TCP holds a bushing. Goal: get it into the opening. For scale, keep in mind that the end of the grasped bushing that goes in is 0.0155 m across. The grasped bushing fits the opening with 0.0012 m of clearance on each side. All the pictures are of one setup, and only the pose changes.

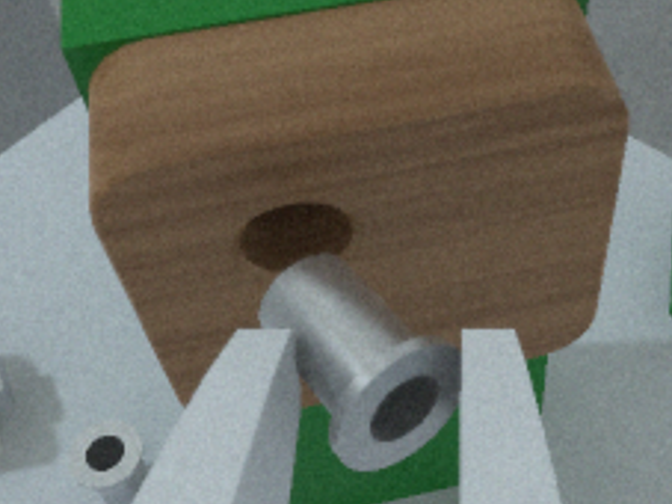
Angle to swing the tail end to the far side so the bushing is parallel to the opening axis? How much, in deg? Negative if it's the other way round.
+10
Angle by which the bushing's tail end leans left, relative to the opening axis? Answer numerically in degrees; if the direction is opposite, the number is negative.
-24
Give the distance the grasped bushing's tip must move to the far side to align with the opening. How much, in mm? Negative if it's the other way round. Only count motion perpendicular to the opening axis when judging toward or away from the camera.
+3.4
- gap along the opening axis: 12.2 mm

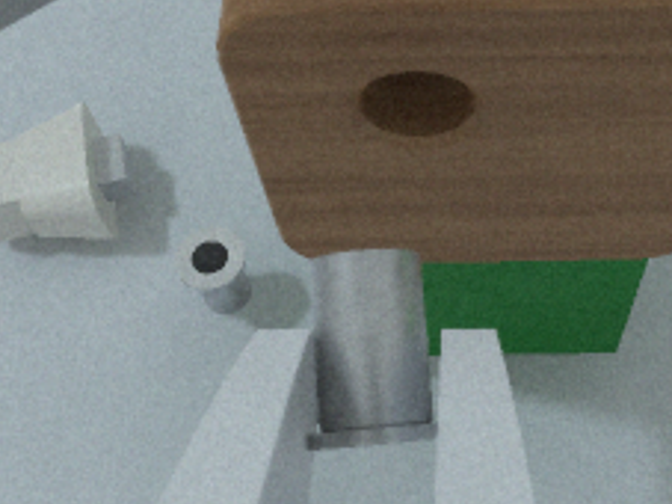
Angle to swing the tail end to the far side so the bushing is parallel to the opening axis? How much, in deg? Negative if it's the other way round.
-17
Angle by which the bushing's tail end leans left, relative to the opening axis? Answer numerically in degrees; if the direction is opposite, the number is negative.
-5
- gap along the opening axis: 24.9 mm

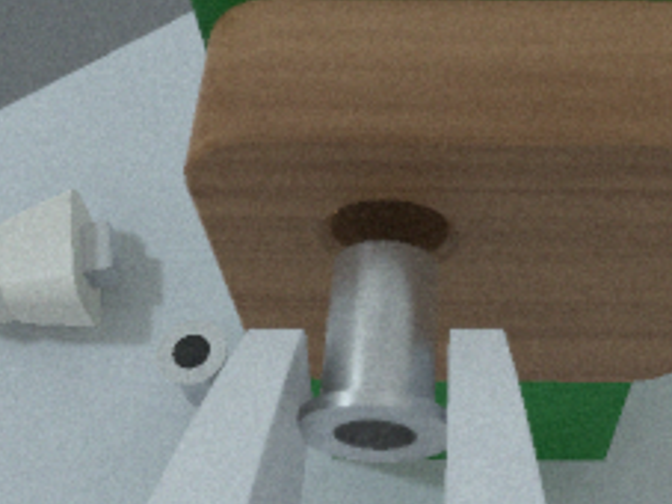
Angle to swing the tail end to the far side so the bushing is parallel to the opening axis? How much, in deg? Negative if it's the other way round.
0
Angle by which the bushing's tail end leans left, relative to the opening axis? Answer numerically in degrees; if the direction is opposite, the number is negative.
+1
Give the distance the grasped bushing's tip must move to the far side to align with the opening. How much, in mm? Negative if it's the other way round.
+0.8
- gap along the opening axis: 5.6 mm

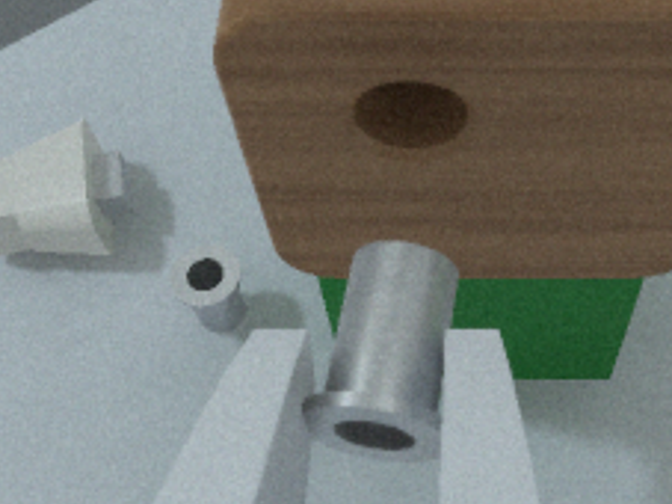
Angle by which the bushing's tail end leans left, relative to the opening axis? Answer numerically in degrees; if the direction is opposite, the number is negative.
+8
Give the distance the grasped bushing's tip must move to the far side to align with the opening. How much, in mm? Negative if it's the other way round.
-3.5
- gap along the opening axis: 23.2 mm

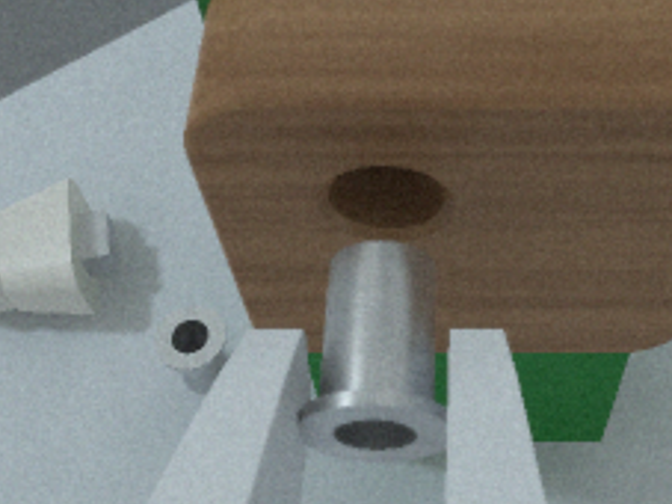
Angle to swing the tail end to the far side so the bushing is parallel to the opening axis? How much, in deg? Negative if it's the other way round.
0
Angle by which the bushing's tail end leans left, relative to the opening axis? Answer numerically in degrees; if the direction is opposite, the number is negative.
0
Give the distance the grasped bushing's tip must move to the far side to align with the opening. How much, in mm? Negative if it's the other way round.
0.0
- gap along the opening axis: 10.8 mm

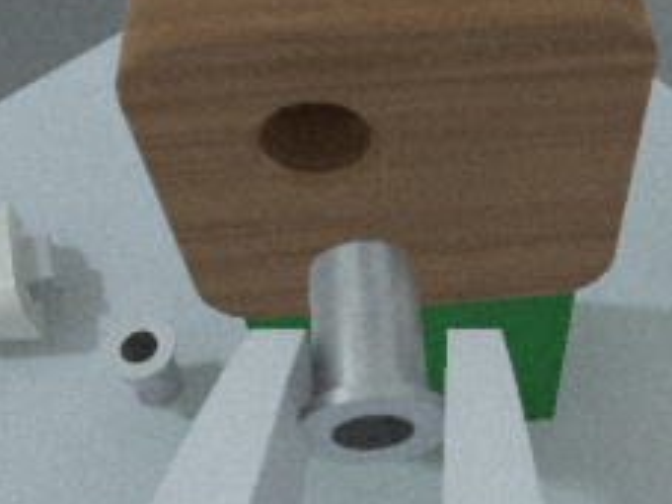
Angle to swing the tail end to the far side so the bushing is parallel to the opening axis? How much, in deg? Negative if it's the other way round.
0
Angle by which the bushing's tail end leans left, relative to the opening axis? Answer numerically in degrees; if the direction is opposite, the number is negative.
-1
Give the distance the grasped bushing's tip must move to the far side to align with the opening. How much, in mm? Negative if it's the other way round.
-0.3
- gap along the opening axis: 23.7 mm

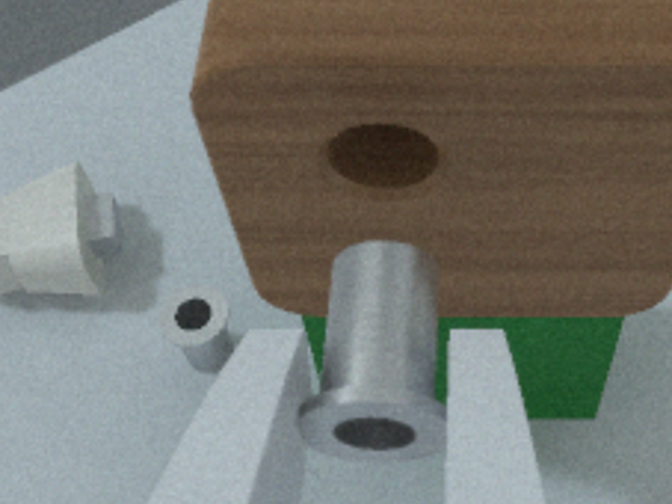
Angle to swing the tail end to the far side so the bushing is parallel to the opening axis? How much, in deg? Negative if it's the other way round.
+1
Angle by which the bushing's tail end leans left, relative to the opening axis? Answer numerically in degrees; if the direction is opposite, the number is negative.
+1
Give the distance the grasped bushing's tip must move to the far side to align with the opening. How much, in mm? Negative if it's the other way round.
+2.1
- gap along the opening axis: 20.4 mm

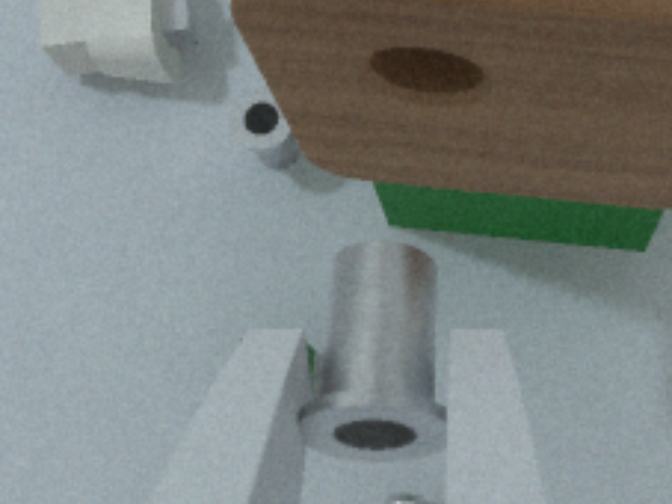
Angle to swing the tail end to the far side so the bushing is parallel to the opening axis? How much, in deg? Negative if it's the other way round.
+16
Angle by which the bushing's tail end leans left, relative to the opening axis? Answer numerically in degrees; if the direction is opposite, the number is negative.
-5
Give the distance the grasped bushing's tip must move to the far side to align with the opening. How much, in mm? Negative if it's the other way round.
+0.6
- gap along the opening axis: 31.2 mm
